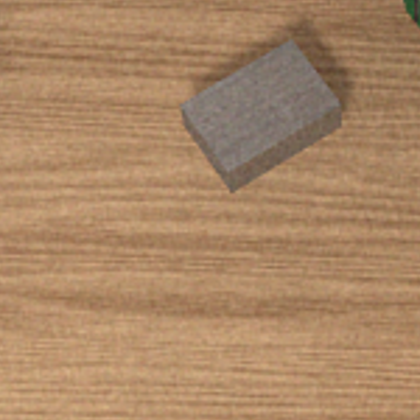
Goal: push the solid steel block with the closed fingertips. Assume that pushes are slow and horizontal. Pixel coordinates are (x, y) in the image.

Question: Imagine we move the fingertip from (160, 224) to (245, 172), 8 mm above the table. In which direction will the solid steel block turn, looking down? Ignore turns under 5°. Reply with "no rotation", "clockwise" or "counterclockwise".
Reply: counterclockwise
